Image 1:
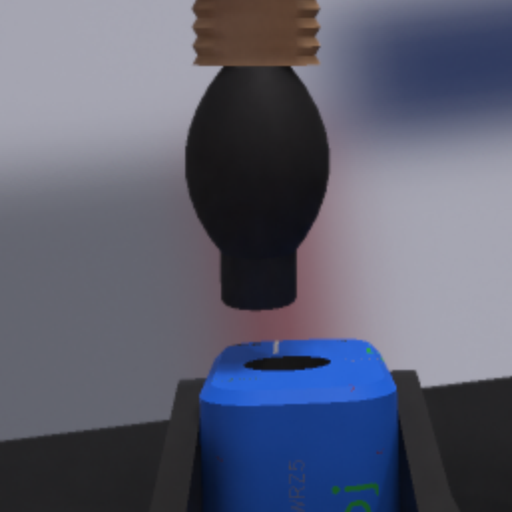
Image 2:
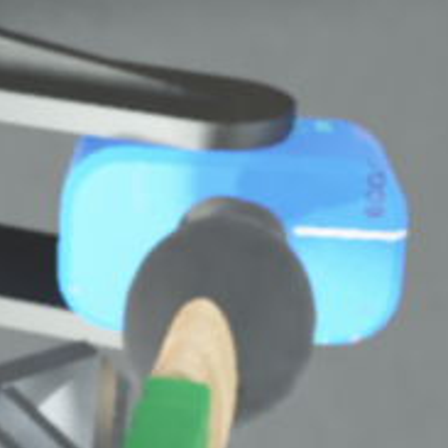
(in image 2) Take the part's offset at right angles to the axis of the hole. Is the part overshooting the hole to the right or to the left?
right

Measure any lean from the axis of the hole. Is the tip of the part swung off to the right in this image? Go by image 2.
Yes.

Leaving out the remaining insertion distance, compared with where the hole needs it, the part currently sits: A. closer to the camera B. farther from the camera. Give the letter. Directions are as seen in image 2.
A

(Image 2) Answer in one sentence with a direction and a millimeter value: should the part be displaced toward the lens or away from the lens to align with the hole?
It should be displaced 3.2 mm away from the lens.

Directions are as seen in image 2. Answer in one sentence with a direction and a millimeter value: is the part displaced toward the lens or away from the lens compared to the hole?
It is displaced 3.2 mm toward the lens.
